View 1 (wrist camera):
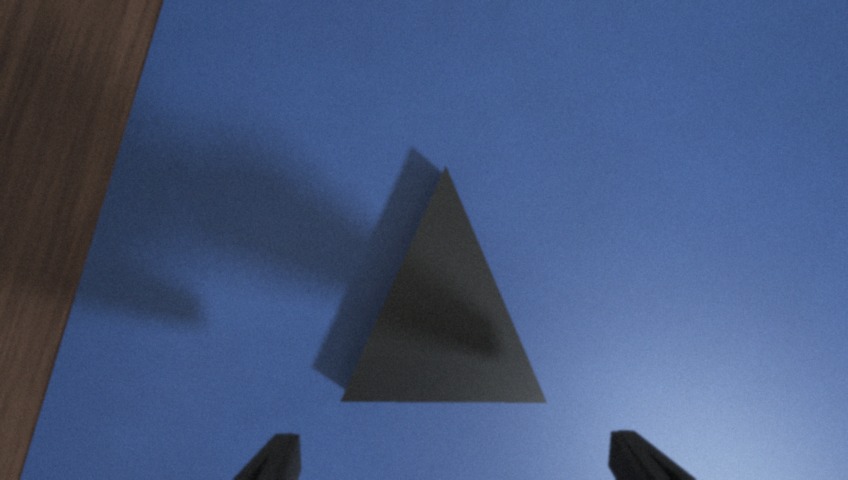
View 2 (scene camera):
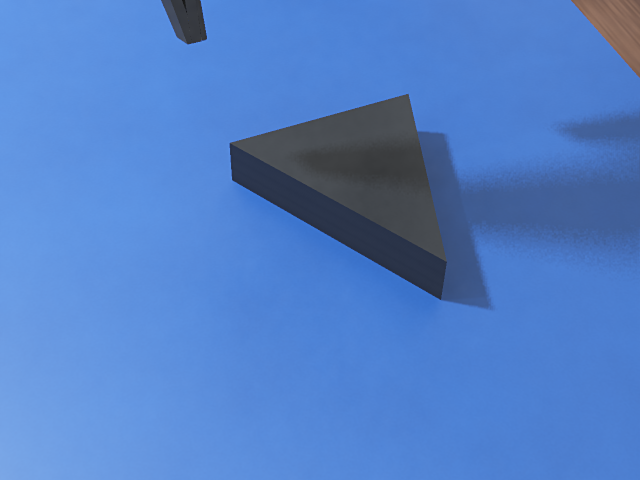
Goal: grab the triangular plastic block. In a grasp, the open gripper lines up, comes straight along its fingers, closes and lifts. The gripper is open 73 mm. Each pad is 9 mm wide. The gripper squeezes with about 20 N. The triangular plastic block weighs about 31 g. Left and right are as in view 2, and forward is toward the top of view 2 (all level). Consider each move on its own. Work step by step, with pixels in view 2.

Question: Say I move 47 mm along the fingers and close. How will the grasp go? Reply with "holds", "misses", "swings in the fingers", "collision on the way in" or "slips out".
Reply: Open fingertips: (228, 188) and (432, 126)
Their height above the table: 6 mm
Way in: clear.
The fingers overlap it by 10 mm from their tips.
Width at the pads: 59 mm
Once gripped, the pads press on it about 25° from head-on.
Weight: about 31 g
Center of mass: (357, 178)
The pads can hold that.
Answer: holds

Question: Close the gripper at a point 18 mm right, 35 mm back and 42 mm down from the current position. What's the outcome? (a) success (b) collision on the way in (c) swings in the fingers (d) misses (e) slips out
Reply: Open fingertips: (266, 234) and (482, 163)
Their height above the table: 10 mm
Way in: clear.
The fingers overlap it by 6 mm from their tips.
Width at the pads: 35 mm
Once gripped, the pads press on it about 25° from head-on.
Weight: about 31 g
Center of mass: (357, 178)
The pads can hold that.
Answer: a

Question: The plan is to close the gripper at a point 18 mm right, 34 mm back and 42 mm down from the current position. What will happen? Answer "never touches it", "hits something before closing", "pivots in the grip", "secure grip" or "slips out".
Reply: Open fingertips: (266, 232) and (481, 161)
Their height above the table: 10 mm
Way in: clear.
The fingers overlap it by 6 mm from their tips.
Width at the pads: 36 mm
Once gripped, the pads press on it about 25° from head-on.
Weight: about 31 g
Center of mass: (357, 178)
The pads can hold that.
Answer: secure grip
